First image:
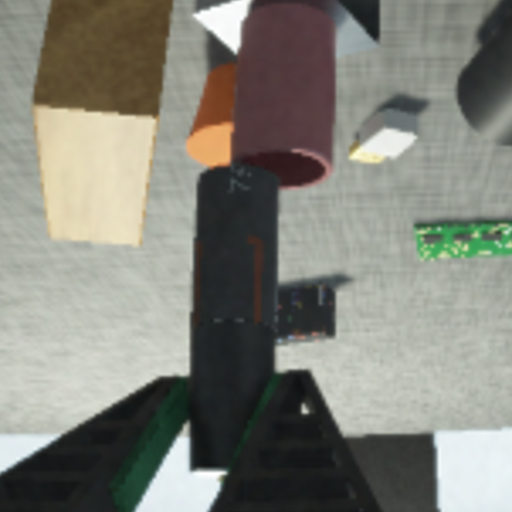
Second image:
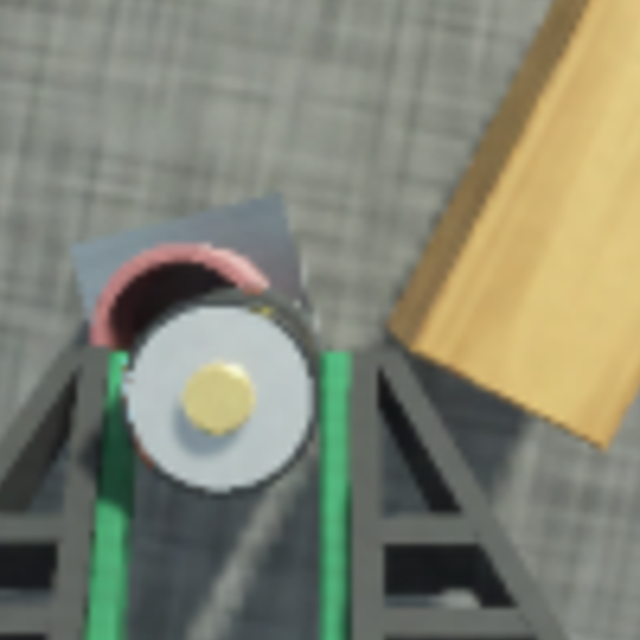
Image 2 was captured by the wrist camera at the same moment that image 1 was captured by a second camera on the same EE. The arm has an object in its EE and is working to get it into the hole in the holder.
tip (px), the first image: [238, 179]
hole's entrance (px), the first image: [281, 170]
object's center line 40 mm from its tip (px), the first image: [232, 412]
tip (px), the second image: [250, 357]
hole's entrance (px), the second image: [180, 336]
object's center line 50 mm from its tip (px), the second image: [219, 398]
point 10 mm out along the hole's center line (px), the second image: [171, 341]
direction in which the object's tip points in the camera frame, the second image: [0.00, 0.01, 1.00]
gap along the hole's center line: 1.8 mm
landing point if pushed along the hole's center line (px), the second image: [251, 356]
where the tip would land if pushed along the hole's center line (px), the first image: [239, 169]

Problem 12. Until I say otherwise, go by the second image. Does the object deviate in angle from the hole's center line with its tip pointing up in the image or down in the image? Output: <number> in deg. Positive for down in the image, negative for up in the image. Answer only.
0

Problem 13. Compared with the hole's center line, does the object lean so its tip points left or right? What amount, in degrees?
0 deg

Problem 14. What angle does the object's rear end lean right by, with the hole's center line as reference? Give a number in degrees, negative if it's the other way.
0

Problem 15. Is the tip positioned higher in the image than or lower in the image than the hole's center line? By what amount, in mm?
lower, 2.0 mm

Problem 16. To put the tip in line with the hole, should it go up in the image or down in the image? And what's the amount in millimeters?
up, 2.0 mm

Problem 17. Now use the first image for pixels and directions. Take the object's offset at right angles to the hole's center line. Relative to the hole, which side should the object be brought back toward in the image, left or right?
Right
